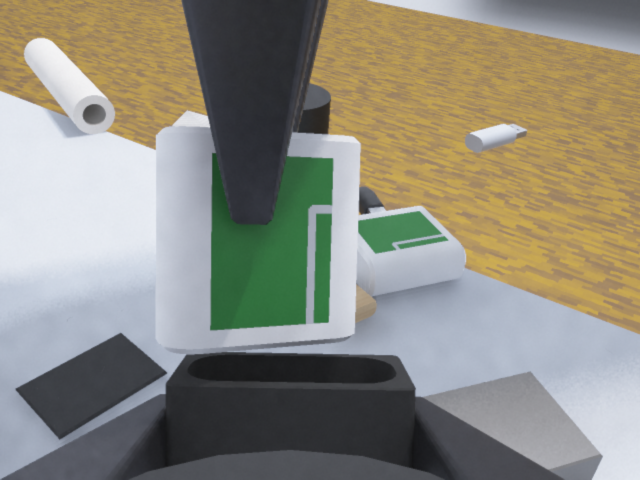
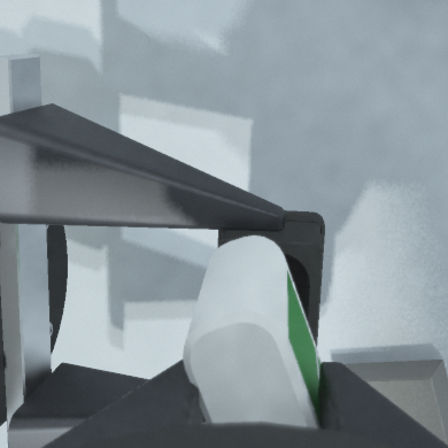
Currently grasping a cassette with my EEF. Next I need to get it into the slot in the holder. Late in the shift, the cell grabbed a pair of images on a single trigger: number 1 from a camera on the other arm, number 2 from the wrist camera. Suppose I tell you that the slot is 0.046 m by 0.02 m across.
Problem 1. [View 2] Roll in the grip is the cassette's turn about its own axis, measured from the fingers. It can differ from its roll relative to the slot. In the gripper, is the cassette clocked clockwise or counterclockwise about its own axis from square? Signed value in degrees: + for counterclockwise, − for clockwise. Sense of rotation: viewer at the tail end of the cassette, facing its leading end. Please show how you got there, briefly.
Across its leading end, its midline runs from x=237, y=331 to x=298, y=312
Square in the fingers, that would run from x=235, y=320 to x=300, y=323
So it's rolled about 22° counterclockwise
Answer: +22

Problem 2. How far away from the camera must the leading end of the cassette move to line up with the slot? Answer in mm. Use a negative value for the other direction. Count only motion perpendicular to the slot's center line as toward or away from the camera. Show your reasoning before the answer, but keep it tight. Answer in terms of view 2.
View 2: leading end at x=267, y=322, slot at x=266, y=340
View 1: leading end at x=258, y=339, slot at x=292, y=368
Let g be the gap along the axis, d the offset away from view 2's camera, and s the offset to the right in view 2
s ≈ 0.2 mm
In view 2 it looks -4.2 mm out along the axis: 0.43 g + 0.9 d = -4.2
In view 1 it looks 6.1 mm out along the axis: 0.96 g + 0.29 s = 6.1
Solving: g = 6.3 mm, d = -7.7 mm
Answer: +7.7

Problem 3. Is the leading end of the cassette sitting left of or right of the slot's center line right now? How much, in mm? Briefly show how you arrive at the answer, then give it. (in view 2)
Leading end at x=267, y=322, slot at x=266, y=340
Gap along the axis ≈ 6.3 mm
Pushed straight in, it lands at x=268, y=311
Its miss has a component of 0.7 px right
Scale that way ≈ 4.05 px/mm
Offset = 0.7 / 4.05 = 0.2 mm
Answer: Right, 0.2 mm

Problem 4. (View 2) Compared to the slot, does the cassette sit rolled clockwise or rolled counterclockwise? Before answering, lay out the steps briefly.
Across its leading end, its midline runs from x=237, y=331 to x=298, y=312
Matched to the slot, that would run from x=235, y=320 to x=300, y=323
So it's rolled about 22° counterclockwise
Answer: Counterclockwise

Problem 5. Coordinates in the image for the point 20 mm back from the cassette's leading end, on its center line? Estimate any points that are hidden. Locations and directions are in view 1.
x=260, y=250

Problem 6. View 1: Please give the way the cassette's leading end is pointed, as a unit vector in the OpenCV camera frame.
[-0.03, 1.00, 0.09]

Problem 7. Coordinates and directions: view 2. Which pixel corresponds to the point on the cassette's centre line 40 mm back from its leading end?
x=263, y=414

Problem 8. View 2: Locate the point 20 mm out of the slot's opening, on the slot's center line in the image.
x=264, y=380

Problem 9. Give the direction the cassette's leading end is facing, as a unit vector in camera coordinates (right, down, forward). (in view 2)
[-0.01, -0.21, 0.98]

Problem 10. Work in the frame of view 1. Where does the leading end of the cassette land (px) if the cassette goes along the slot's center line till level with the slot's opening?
x=258, y=367
